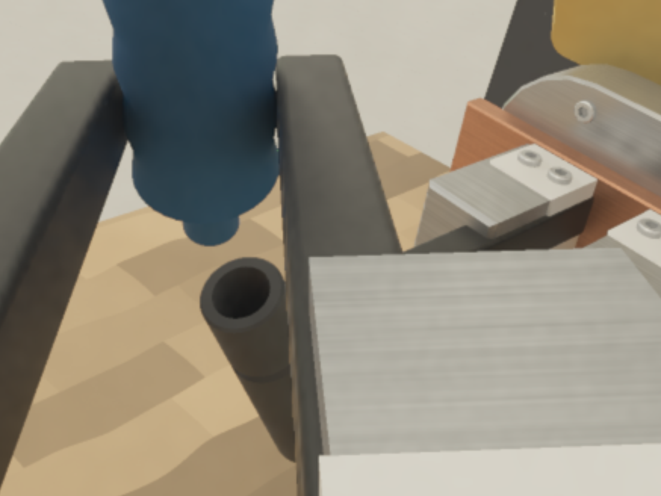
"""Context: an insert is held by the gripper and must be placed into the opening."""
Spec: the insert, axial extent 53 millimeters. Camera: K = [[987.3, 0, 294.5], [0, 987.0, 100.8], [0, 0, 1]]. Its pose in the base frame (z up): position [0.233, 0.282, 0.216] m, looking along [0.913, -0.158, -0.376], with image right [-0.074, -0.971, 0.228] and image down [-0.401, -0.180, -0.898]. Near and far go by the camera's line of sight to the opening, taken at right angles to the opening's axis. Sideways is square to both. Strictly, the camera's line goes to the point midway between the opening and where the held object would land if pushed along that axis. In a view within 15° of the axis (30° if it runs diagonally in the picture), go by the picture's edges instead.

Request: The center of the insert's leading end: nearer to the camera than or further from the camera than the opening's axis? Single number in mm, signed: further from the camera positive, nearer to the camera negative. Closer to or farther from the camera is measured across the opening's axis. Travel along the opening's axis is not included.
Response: 1.6
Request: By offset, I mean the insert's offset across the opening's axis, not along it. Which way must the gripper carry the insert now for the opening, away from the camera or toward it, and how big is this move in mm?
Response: Toward the camera, 1.6 mm.
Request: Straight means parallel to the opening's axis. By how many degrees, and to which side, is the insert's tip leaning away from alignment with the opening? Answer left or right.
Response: 13.0 degrees, left
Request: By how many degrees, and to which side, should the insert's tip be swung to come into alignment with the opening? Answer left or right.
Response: 13.0 degrees, right
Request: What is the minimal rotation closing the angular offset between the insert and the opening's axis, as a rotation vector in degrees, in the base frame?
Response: [-13, -2, -4]
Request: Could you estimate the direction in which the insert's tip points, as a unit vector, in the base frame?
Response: [0.35, -0.24, -0.91]
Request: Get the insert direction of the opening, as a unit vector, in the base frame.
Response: [0.35, -0.46, -0.82]
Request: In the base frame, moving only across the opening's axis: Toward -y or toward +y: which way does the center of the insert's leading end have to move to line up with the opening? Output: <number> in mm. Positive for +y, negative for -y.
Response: -0.3
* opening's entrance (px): [240, 292]
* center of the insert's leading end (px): [211, 224]
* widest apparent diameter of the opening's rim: 61 px
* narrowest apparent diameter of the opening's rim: 49 px
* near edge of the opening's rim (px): [252, 314]
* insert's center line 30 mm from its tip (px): [195, 47]
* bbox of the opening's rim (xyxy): [211, 266, 270, 318]
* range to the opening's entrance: 13.7 cm
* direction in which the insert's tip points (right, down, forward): [0.00, 0.72, 0.70]
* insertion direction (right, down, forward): [0.23, 0.68, 0.70]
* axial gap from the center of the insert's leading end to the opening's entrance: 13.2 mm
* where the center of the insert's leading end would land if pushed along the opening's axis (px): [239, 282]
